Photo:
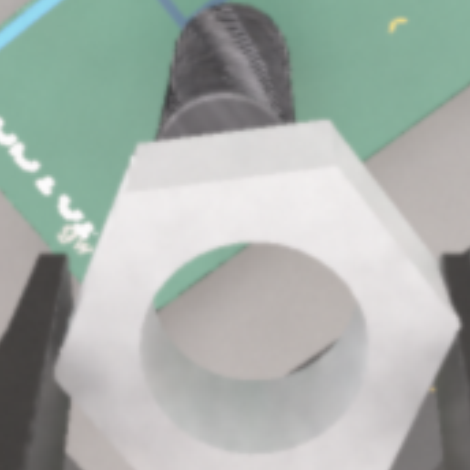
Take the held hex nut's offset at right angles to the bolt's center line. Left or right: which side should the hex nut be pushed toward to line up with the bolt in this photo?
left

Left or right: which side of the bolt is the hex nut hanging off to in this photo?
right

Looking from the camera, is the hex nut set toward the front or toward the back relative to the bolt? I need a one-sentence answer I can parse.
It is set toward the front.

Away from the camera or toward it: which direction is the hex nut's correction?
Away from the camera.
